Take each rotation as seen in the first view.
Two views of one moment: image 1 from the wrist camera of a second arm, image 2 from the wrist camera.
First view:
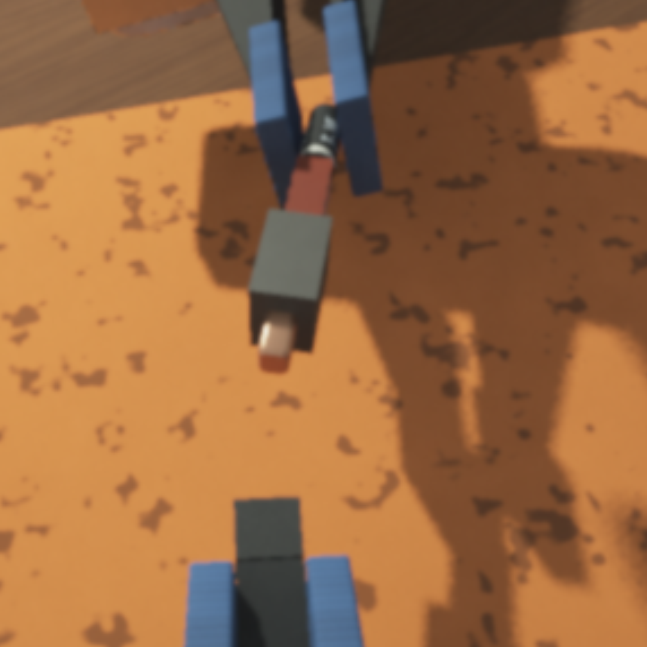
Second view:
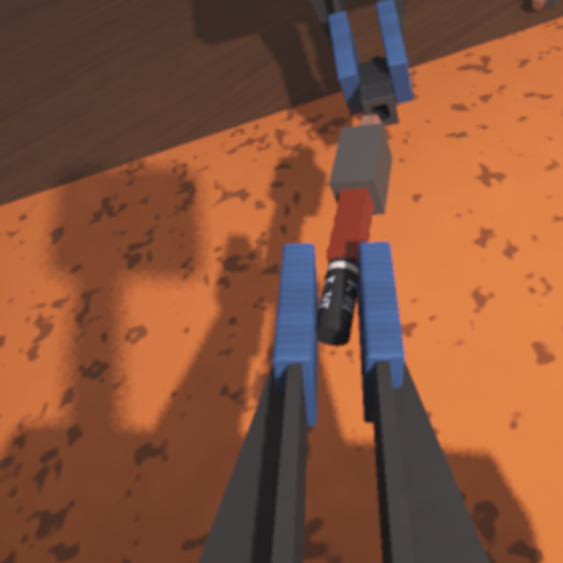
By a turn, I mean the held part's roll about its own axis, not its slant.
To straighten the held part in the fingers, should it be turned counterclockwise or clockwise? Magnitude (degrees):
16 degrees counterclockwise

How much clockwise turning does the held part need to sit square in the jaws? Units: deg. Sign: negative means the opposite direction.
-16
